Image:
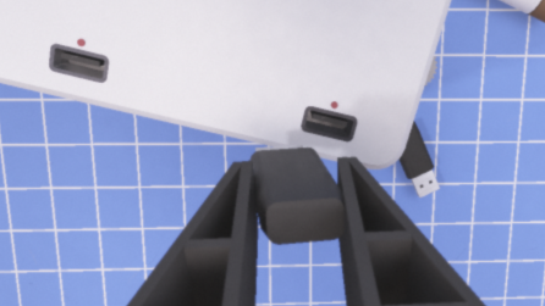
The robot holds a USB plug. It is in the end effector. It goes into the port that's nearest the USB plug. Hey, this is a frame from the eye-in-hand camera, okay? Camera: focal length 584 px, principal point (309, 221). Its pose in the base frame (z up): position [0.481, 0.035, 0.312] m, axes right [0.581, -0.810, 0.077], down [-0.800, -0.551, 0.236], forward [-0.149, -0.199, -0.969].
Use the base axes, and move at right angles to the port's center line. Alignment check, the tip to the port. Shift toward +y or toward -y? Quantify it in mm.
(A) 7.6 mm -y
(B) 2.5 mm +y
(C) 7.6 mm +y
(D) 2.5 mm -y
A
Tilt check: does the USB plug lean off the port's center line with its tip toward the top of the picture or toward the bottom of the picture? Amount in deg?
Up, 1 deg
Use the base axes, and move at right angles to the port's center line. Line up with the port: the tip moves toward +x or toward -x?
+x
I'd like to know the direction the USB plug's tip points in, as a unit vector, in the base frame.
[0.06, 0.13, -0.99]
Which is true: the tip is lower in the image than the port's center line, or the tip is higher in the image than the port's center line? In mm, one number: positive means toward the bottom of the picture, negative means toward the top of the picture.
+5.7
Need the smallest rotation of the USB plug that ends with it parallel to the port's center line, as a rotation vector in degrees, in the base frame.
[-5, -3, -1]
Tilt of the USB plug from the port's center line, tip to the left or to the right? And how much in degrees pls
Left, 6 deg
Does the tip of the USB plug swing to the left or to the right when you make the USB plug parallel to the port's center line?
Right
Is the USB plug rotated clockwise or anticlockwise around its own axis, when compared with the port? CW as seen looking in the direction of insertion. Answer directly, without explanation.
Anticlockwise
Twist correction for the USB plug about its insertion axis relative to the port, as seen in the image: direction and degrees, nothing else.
clockwise 16°
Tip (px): (279, 154)
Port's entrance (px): (329, 124)
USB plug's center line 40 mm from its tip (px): (300, 207)
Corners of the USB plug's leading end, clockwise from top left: (255, 147), (302, 144), (303, 161), (256, 164)
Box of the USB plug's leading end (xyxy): [255, 144, 303, 164]
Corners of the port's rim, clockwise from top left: (309, 109), (353, 120), (349, 138), (304, 127)
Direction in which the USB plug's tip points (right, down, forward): [-0.15, -0.36, 0.92]
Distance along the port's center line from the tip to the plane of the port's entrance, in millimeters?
Hard to tell when looking along the axis: roughly 7 to 24 mm. A look from the side would help.
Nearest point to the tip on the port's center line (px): (332, 132)
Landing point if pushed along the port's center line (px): (279, 145)
